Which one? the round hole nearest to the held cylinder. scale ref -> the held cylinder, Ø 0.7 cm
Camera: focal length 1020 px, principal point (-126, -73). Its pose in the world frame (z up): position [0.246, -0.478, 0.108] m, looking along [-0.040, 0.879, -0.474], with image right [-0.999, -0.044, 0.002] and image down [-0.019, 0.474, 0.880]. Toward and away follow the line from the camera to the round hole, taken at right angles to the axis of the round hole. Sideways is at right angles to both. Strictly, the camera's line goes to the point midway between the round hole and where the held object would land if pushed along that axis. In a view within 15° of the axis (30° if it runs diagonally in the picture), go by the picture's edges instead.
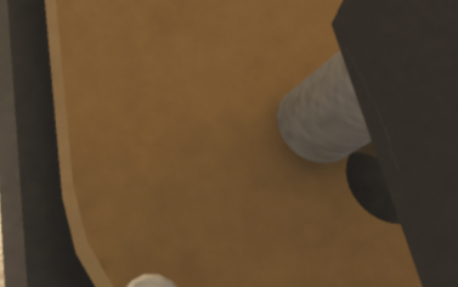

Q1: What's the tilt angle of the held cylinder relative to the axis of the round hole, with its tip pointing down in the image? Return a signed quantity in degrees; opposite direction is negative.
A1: 0

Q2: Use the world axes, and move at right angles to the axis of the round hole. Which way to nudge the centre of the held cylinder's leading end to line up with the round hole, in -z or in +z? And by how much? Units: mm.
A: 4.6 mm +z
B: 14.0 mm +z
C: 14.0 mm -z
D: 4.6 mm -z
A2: A

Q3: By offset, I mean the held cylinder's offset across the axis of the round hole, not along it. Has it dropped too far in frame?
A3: No

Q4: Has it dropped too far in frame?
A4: No

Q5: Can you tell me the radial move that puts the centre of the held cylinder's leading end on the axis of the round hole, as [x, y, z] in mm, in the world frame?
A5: [-6.1, 0.0, 4.6]

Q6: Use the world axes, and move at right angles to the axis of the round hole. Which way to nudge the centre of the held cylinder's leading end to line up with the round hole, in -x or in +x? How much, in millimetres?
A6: 6.1 mm -x

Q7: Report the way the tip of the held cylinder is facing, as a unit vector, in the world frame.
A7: [0.00, 1.00, -0.01]

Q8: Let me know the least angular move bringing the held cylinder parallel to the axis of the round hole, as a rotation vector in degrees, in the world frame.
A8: [0, 0, 0]

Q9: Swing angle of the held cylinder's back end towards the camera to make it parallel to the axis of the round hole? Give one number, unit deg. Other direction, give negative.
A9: 0

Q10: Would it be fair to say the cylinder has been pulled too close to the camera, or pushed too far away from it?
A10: pulled

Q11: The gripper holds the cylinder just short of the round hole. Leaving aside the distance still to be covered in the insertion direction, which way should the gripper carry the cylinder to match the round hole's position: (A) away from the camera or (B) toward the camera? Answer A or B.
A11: A
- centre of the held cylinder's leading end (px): (316, 124)
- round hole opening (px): (388, 180)
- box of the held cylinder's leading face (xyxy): [277, 87, 355, 163]
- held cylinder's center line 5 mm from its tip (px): (340, 106)
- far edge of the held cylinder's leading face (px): (345, 106)
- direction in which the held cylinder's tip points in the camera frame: [-0.04, 0.47, 0.88]
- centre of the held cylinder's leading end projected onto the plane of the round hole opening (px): (310, 128)
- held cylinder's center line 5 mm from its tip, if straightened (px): (341, 106)
